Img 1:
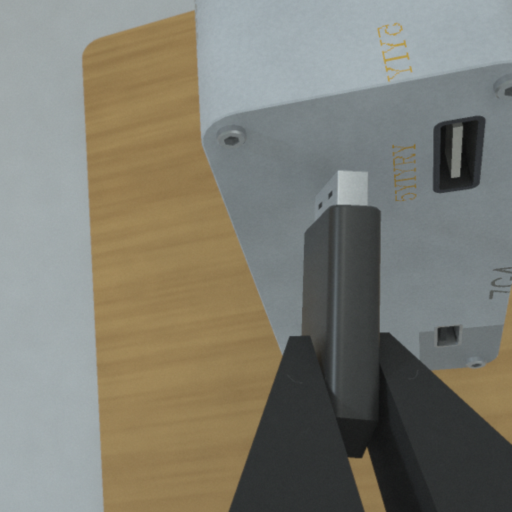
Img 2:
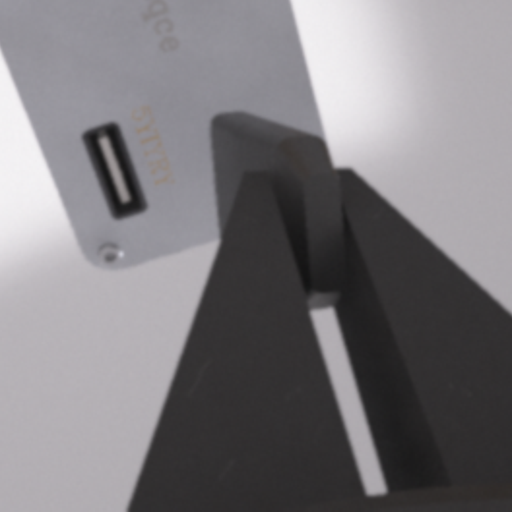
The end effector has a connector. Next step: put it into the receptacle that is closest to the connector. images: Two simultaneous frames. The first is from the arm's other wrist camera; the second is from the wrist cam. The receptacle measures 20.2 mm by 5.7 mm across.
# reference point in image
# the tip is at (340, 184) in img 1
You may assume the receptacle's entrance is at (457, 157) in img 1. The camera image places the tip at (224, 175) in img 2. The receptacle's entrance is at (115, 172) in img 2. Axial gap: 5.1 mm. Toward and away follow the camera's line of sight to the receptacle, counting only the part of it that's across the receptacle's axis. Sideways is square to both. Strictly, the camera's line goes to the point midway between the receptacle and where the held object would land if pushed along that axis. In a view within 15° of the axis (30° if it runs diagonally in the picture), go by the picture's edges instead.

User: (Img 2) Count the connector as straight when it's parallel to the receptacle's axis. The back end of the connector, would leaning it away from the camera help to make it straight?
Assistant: Yes
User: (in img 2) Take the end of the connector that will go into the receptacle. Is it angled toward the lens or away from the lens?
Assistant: Away from the lens
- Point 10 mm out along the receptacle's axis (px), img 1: (469, 205)
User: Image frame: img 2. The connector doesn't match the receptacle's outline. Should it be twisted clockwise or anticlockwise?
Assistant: anticlockwise
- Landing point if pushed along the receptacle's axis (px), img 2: (217, 161)
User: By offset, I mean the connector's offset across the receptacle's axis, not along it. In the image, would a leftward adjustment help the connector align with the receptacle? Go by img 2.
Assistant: Yes
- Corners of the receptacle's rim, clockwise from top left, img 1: (440, 125), (478, 119), (473, 185), (439, 190)
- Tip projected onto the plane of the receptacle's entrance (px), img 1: (336, 160)
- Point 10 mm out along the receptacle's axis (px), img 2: (123, 199)
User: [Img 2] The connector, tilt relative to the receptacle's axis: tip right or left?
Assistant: Left
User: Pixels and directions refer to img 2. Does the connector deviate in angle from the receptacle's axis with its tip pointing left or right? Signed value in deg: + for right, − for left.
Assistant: -10
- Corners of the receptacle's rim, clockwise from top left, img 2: (86, 135), (113, 126), (143, 207), (116, 216)
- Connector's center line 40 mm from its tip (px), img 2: (309, 224)
